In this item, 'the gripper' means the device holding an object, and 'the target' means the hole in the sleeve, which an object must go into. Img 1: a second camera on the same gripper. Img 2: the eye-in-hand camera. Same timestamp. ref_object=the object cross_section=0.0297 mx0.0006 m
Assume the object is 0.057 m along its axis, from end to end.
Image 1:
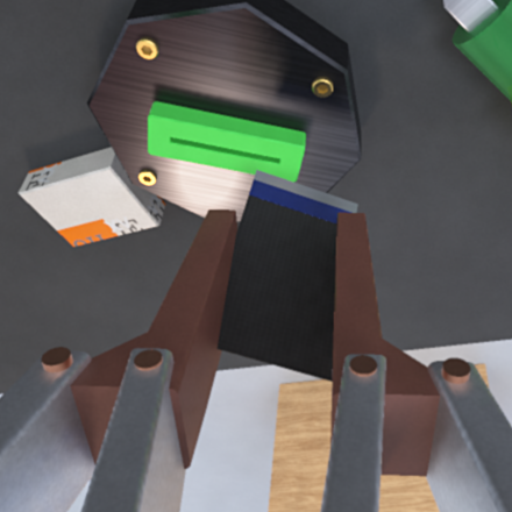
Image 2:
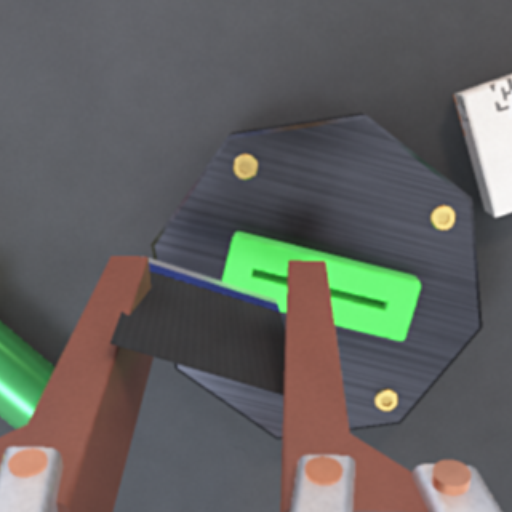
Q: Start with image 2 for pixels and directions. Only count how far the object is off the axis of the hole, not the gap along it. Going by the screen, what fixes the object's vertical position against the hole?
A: Bring it lower
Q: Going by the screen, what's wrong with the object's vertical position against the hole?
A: It's high
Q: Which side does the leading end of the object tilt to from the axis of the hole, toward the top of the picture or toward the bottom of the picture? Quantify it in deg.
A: Up, 1°
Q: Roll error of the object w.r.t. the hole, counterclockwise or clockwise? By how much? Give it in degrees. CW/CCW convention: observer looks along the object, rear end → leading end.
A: Clockwise, 5°
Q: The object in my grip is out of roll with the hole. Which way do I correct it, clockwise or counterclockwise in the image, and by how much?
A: Counterclockwise, by 5°.
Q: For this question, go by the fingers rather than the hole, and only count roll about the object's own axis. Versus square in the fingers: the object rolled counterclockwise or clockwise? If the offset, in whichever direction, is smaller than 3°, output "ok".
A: Clockwise
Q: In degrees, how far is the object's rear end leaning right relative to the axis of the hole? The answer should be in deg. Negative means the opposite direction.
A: 6
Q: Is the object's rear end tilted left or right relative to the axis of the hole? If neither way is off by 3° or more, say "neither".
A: Right
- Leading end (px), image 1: [307, 187]
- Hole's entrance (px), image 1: [225, 151]
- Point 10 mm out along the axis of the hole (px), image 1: [220, 175]
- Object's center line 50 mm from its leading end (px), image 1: [274, 337]
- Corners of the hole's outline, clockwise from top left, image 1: [170, 137], [280, 159], [279, 164], [170, 142]
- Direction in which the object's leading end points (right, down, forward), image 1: [0.13, -0.76, 0.64]
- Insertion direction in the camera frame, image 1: [0.03, -0.77, 0.63]
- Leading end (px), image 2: [209, 279]
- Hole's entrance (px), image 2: [320, 289]
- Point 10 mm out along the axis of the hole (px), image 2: [321, 300]
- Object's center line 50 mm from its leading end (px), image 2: [210, 357]
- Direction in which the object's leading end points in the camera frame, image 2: [-0.08, -0.30, 0.95]
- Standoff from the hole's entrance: 10 mm
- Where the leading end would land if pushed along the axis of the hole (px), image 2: [214, 269]
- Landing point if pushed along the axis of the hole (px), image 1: [309, 164]
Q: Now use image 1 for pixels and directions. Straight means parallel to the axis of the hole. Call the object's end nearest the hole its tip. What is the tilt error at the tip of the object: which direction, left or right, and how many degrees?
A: Right, 6°
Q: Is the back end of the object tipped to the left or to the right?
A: left
